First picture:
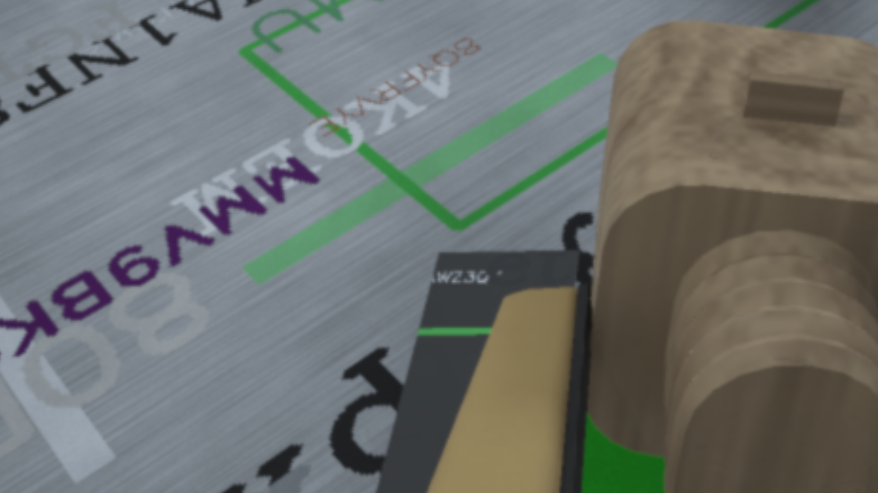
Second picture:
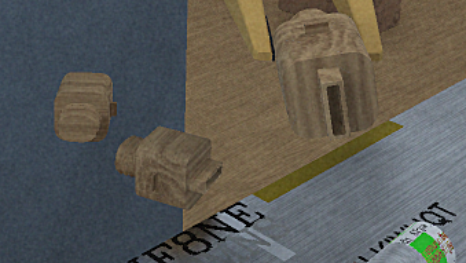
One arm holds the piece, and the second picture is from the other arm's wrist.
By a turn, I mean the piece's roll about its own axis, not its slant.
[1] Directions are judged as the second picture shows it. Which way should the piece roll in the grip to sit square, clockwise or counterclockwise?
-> Clockwise

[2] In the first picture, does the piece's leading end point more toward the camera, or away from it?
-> Away
